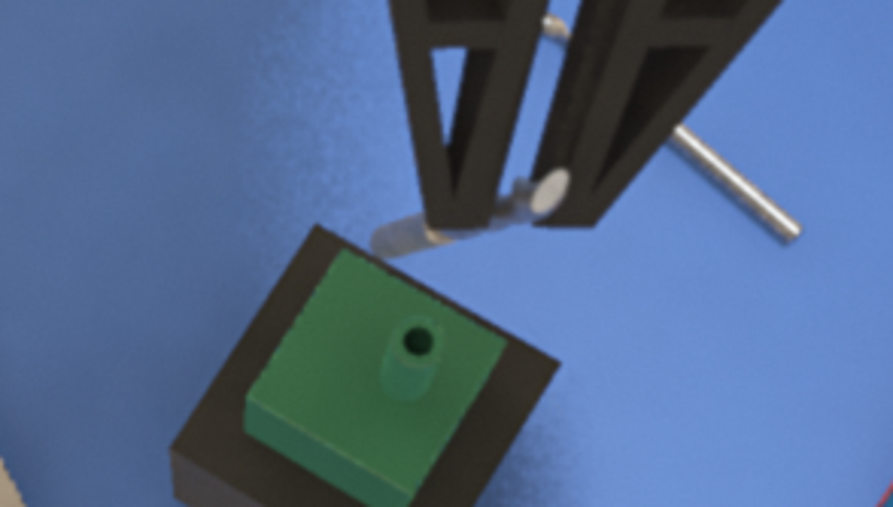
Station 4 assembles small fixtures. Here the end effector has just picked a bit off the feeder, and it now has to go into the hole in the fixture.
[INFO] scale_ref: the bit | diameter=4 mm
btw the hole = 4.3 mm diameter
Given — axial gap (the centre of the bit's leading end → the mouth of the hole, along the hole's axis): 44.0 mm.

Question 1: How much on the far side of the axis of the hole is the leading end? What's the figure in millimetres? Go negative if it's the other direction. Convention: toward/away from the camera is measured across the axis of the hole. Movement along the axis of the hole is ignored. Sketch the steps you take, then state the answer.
Leading end at (386, 242), hole at (418, 341)
Gap along the axis ≈ 44.0 mm
Pushed straight in, it lands at (357, 349)
Its miss has a component of 25.3 px closer to the camera
Scale that way ≈ 6.99 px/mm
Offset = 25.3 / 6.99 = 3.6 mm
Answer: -3.6
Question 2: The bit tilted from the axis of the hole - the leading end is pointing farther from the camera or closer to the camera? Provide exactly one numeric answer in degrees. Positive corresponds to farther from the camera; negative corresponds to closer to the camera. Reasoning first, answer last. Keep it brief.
Leading end at (386, 242)
50 mm back along its center line: (500, 207)
If it were straight, that would be at (437, 54)
The difference has a component of 119.9 px closer to the camera
At about 10.65 px/mm, that's 119.9 / 10.65 = 11.3 mm
Its back end leans asin(11.3 / 50) = 13° that way, so its leading end points farther from the camera
Answer: +13
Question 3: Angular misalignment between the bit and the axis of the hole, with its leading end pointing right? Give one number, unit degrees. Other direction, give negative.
-11
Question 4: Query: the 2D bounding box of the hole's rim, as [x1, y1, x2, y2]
[403, 326, 434, 356]
